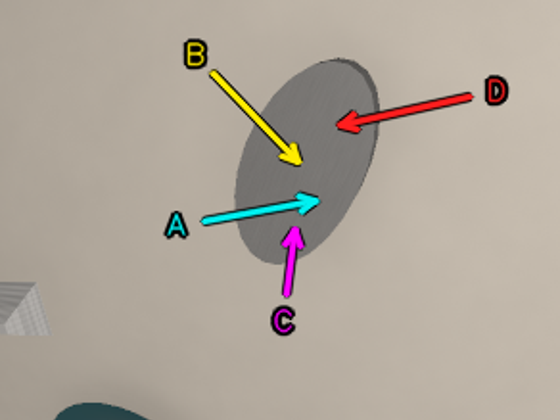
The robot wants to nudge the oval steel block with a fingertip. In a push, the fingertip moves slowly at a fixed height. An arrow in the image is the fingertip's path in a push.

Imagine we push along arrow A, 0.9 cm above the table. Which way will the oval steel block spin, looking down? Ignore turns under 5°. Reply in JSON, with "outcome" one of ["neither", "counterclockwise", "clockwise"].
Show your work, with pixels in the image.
The push goes from (204, 221) to (315, 200).
In the image, it goes mostly right.
The center of mass is at (304, 164).
The push's line passes below the center of mass.
Pushing right, below the center of mass, turns it counterclockwise.
Answer: {"outcome": "counterclockwise"}
